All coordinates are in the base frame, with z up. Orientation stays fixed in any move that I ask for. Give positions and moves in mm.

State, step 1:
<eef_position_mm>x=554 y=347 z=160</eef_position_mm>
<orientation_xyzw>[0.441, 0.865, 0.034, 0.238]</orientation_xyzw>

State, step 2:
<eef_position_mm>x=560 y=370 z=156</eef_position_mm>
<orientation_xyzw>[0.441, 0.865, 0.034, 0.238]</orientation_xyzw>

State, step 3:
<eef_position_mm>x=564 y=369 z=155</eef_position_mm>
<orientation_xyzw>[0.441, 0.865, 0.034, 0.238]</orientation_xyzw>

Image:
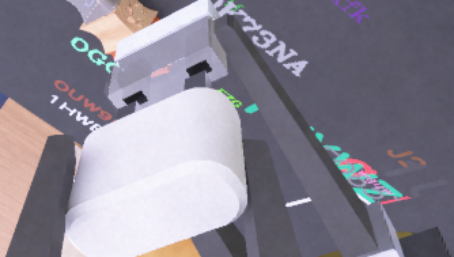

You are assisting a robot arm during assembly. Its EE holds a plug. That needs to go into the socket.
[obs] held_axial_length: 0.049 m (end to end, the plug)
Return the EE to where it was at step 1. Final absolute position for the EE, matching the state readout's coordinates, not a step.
x=554 y=347 z=160
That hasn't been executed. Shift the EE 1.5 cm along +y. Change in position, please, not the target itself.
x=0 y=15 z=0
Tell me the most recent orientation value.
[0.441, 0.865, 0.034, 0.238]
